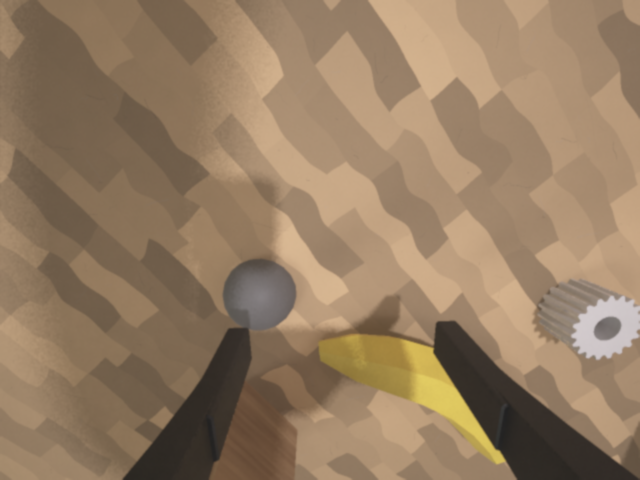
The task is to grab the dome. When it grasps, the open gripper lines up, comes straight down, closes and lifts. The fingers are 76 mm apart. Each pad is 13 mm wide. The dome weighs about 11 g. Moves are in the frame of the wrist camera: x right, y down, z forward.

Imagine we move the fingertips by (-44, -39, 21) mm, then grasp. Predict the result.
The fingers miss it, and close on air.
